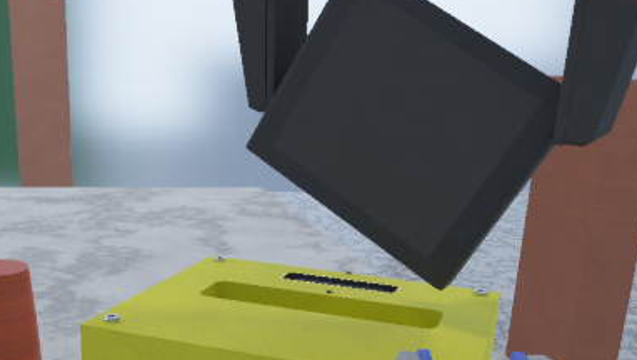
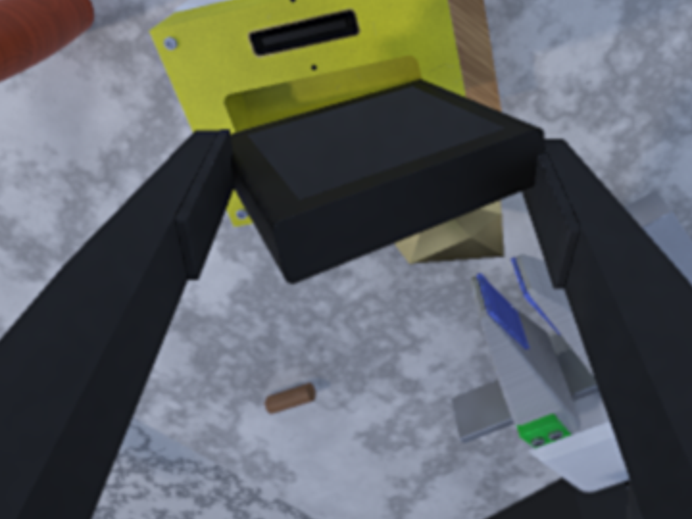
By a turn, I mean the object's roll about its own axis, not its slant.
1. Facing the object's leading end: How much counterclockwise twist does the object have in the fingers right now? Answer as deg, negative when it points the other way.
-10

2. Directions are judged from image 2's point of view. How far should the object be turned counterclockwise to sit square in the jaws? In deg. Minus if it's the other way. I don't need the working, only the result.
-10
